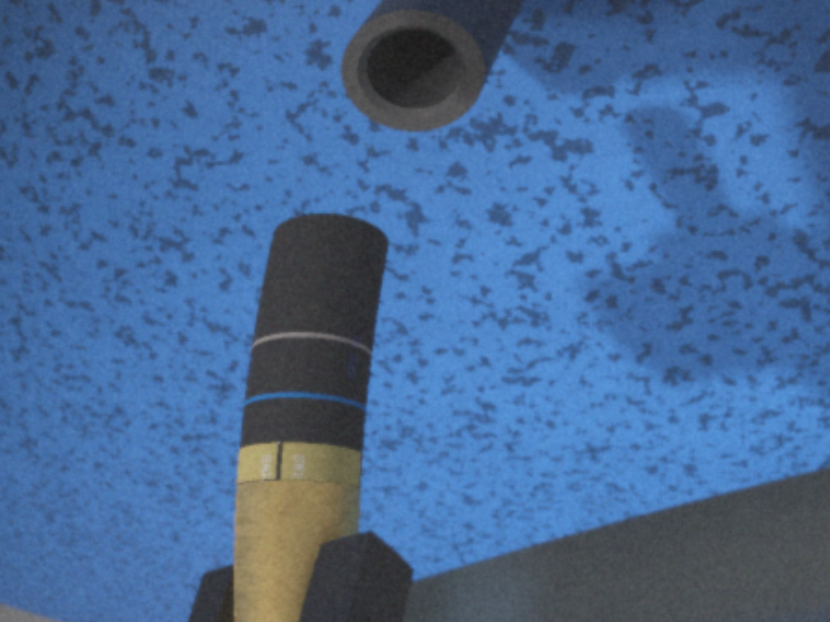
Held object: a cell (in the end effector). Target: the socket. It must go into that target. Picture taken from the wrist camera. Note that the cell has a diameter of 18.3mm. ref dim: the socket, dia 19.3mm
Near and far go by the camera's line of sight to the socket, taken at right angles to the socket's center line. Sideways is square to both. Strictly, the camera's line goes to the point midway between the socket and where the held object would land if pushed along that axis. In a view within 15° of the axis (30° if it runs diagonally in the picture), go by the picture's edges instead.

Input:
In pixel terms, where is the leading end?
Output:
[331, 238]

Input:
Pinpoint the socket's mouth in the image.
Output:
[411, 73]

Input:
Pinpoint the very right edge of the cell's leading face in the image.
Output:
[387, 247]

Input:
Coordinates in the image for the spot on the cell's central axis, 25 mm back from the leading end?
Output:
[305, 400]

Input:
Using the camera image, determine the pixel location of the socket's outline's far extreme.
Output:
[391, 108]

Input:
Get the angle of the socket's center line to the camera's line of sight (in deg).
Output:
33.8

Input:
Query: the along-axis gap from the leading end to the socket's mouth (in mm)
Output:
47.5

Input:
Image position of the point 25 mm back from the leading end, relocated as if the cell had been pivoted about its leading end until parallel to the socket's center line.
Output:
[280, 374]

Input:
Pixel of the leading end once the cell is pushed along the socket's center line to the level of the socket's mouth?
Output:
[412, 75]

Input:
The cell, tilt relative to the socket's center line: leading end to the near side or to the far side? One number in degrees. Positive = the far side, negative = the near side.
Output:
-16.8

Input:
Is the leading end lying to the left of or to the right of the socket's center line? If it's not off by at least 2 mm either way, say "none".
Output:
none

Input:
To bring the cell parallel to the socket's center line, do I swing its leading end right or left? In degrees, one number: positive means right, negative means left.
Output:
11.0
